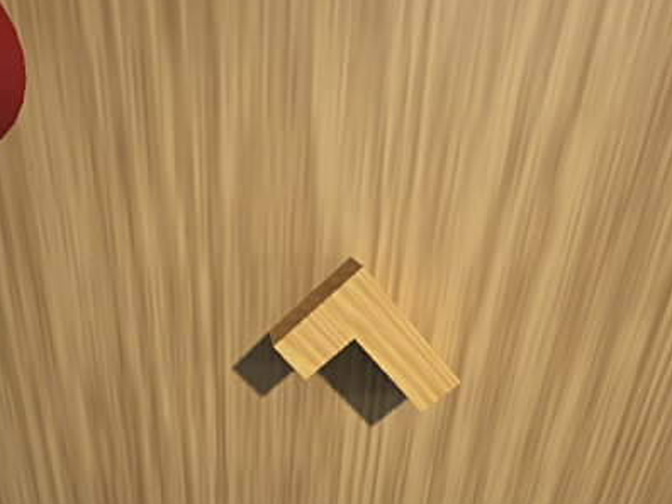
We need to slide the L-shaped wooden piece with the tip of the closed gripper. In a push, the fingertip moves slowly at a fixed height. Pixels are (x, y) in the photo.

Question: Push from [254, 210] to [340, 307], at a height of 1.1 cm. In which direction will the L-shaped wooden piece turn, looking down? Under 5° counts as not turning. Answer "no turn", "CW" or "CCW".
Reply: no turn
